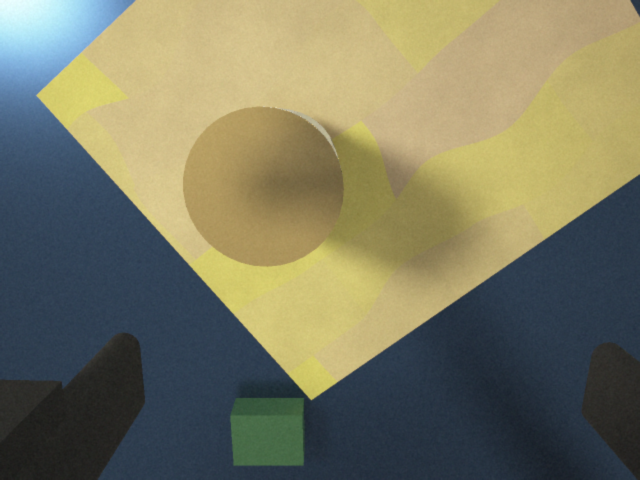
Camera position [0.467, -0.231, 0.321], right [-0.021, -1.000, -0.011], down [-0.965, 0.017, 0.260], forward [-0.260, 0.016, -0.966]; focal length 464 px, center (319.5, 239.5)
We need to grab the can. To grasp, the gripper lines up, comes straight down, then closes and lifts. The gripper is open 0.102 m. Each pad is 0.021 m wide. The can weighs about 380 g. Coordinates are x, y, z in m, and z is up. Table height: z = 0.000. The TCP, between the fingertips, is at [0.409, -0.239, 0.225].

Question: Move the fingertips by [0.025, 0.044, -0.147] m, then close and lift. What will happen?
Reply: It's held firmly, and lifts cleanly.

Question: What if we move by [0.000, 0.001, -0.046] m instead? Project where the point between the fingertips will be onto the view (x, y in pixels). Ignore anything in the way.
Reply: [350, 298]

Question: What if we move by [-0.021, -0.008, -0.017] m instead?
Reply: [386, 410]
